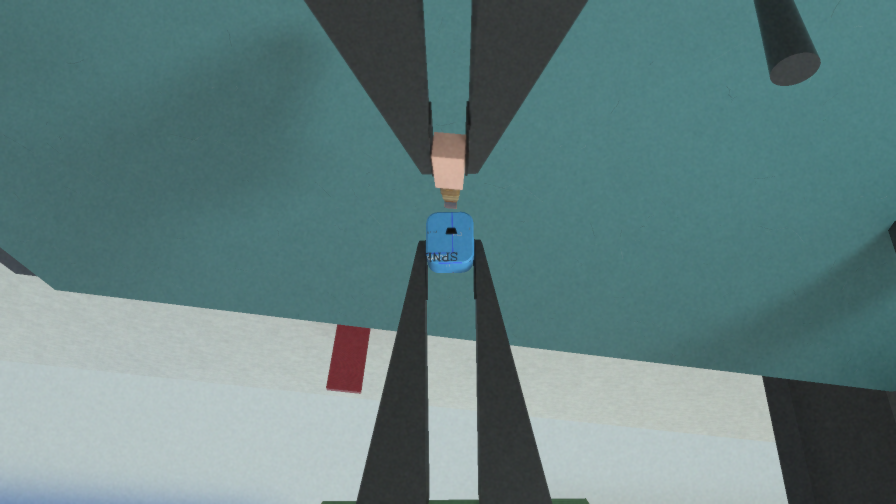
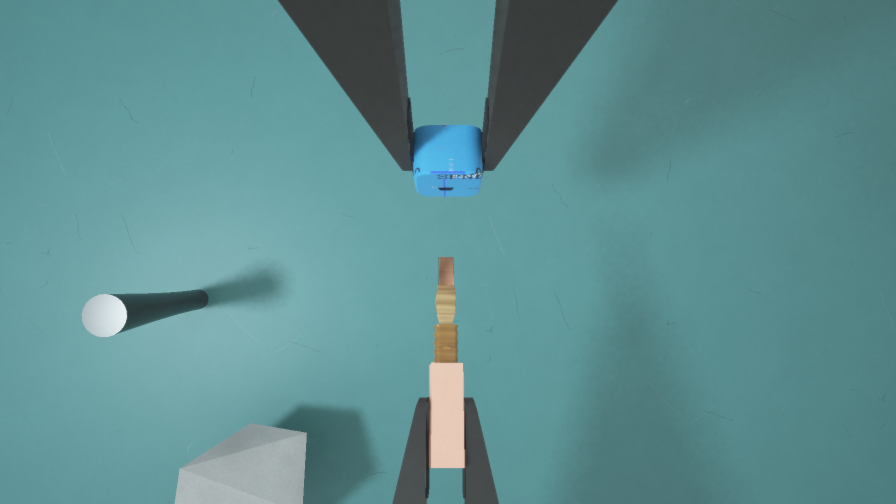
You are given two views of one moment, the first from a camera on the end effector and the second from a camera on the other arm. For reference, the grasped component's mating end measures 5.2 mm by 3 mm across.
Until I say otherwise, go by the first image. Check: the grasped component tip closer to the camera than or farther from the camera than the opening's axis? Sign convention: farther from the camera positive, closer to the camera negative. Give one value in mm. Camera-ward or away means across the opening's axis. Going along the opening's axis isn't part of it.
3.0
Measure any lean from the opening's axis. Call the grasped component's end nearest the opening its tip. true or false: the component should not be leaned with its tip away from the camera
true
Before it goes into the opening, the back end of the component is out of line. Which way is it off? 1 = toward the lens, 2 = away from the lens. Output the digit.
1
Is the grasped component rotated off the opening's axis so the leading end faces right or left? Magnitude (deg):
0°
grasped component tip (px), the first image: [451, 205]
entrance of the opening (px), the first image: [451, 230]
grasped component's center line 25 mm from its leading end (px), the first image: [450, 186]
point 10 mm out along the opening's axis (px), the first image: [451, 223]
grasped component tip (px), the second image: [445, 258]
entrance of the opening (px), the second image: [445, 188]
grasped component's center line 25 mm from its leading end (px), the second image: [445, 332]
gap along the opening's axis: 23.4 mm
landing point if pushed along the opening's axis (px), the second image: [445, 191]
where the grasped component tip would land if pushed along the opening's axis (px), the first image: [451, 224]
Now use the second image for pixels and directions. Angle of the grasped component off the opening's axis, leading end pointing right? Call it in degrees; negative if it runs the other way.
0
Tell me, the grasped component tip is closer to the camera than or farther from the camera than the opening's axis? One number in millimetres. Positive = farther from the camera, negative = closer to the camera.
3.0
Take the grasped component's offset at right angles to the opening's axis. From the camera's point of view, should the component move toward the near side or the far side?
Toward the near side.
